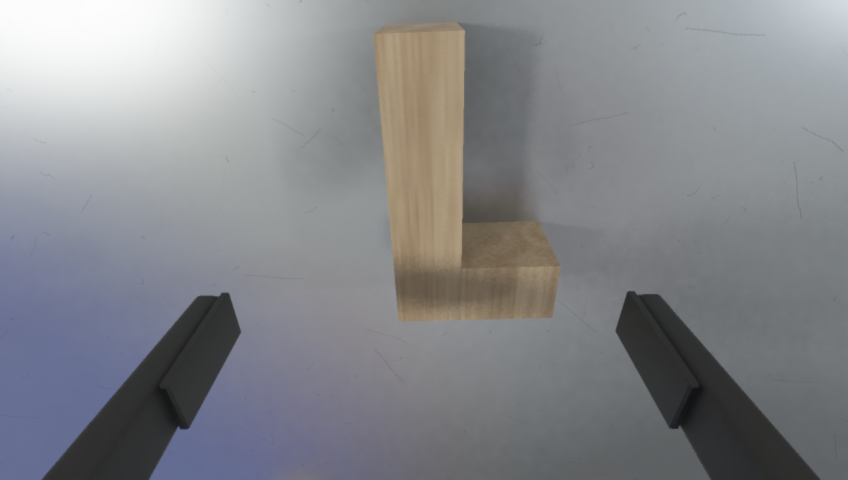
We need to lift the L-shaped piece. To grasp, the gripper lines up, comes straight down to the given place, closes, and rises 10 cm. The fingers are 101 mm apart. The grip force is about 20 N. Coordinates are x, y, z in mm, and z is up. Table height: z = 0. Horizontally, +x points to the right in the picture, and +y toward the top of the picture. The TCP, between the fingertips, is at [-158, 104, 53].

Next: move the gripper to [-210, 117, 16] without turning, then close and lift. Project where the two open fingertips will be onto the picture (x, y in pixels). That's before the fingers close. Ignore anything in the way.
[108, 203] and [420, 202]

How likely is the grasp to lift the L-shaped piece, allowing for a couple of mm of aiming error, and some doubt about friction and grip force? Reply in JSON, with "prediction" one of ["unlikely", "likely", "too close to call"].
{"prediction": "unlikely"}
